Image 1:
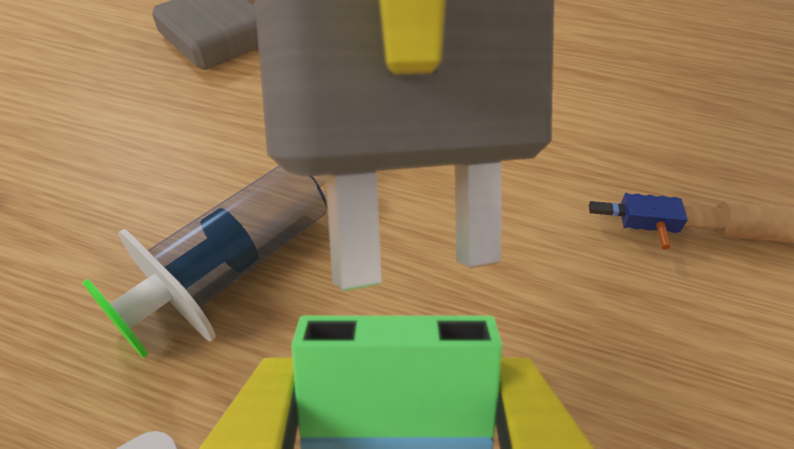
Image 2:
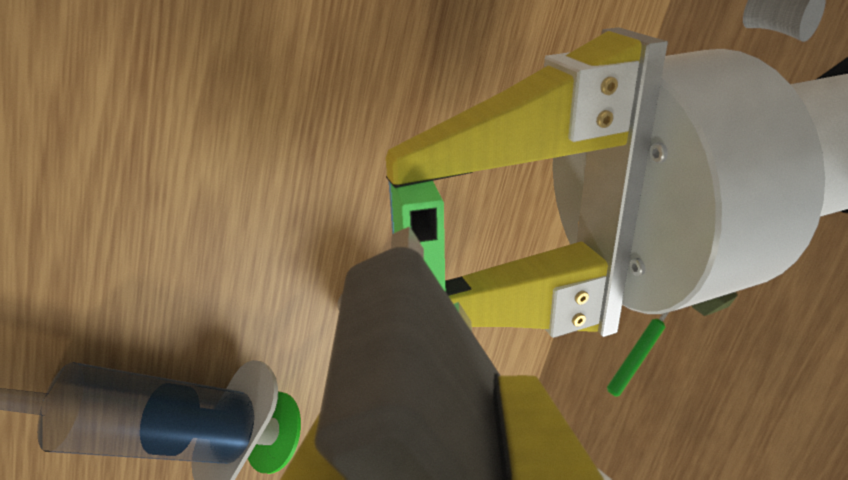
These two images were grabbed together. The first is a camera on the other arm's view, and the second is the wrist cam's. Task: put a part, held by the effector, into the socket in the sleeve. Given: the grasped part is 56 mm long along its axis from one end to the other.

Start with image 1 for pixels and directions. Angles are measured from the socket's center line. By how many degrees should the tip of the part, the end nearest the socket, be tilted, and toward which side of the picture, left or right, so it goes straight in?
2° to the left

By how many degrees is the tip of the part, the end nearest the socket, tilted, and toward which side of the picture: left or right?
2° to the right

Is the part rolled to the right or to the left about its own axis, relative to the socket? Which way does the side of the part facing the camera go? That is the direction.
Right

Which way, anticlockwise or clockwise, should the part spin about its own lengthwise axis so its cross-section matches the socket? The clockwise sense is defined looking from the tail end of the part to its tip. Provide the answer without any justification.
Clockwise

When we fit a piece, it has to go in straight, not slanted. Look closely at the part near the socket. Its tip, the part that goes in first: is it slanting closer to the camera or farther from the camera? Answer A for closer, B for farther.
A

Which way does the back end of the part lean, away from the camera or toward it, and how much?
Away from the camera, 11 degrees.

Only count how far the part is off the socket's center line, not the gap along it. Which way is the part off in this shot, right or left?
It's off to the right.

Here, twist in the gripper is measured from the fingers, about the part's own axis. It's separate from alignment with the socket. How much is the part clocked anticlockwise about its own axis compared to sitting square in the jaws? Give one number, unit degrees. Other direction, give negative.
27
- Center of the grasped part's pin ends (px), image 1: [421, 274]
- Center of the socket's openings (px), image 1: [397, 330]
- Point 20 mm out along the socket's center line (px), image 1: [397, 218]
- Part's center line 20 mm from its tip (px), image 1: [417, 147]
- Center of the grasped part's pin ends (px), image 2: [433, 278]
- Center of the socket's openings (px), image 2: [425, 266]
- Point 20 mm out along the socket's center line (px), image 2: [444, 320]
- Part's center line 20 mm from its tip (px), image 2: [434, 343]
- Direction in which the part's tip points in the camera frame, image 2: [0.00, -0.55, 0.84]
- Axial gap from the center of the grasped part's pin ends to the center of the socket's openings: 10 mm
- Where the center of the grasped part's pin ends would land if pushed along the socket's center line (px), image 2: [424, 253]
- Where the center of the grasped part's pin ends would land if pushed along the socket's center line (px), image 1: [419, 329]
